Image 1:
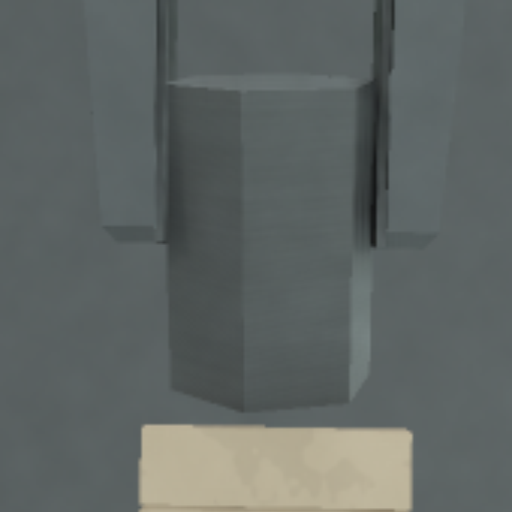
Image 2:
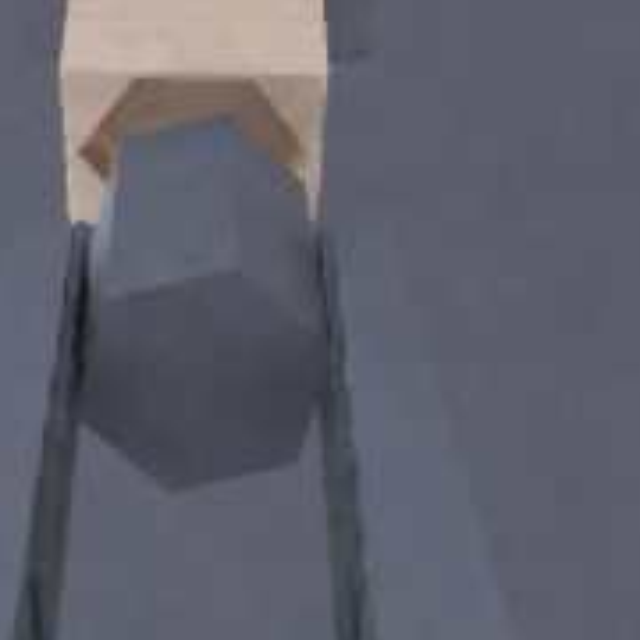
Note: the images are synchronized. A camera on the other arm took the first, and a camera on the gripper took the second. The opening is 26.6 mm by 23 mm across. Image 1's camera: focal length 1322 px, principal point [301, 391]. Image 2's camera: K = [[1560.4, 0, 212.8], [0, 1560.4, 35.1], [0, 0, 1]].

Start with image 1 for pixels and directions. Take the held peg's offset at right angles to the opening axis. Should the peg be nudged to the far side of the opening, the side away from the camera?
No
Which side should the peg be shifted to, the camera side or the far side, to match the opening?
The camera side, 3 mm.
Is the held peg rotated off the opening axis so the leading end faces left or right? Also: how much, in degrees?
right, 1 degree
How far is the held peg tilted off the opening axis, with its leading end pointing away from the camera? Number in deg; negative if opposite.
21
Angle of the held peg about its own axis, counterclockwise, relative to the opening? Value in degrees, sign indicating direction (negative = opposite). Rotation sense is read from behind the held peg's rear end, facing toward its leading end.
16
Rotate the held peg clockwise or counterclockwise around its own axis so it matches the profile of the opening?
clockwise
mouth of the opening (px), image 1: [277, 430]
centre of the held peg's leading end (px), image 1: [272, 381]
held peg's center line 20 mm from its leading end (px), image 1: [271, 215]
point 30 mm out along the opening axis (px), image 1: [282, 177]
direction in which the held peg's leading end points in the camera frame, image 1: [-0.01, 0.95, 0.31]
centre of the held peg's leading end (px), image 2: [198, 209]
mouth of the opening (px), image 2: [193, 153]
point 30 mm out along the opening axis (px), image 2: [188, 369]
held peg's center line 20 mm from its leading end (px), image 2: [200, 299]
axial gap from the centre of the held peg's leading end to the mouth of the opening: 6 mm
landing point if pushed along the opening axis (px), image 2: [199, 171]
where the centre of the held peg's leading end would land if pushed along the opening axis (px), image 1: [270, 430]
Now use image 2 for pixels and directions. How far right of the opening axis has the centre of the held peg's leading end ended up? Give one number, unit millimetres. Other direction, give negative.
1
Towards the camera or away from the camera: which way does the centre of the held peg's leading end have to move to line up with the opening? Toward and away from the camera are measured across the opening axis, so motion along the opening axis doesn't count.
towards
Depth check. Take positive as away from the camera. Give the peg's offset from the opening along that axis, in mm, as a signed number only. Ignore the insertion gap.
+3
